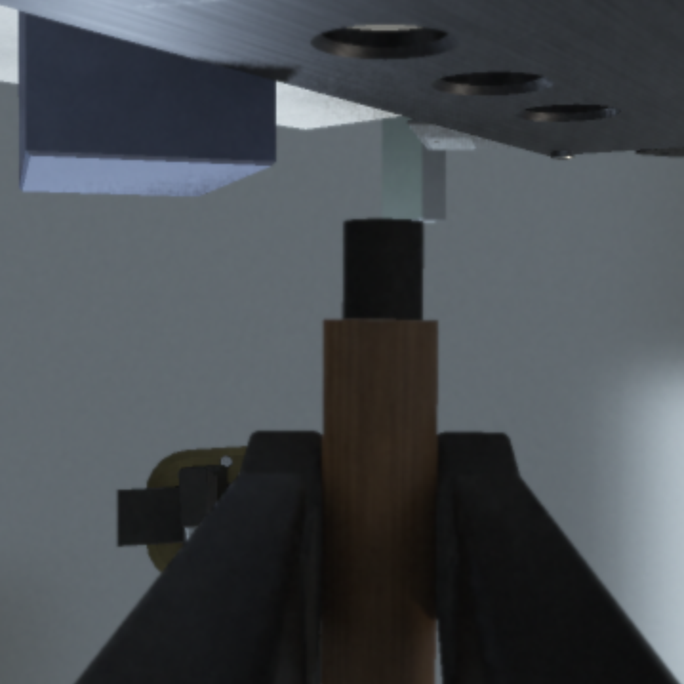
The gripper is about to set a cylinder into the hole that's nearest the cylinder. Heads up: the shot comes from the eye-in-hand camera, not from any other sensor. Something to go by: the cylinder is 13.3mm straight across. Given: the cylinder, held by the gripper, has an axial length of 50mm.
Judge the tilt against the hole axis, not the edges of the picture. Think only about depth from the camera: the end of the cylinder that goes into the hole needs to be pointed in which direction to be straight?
Toward the camera

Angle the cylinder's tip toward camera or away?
toward

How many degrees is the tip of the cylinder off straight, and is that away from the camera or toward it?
2°, away from the camera
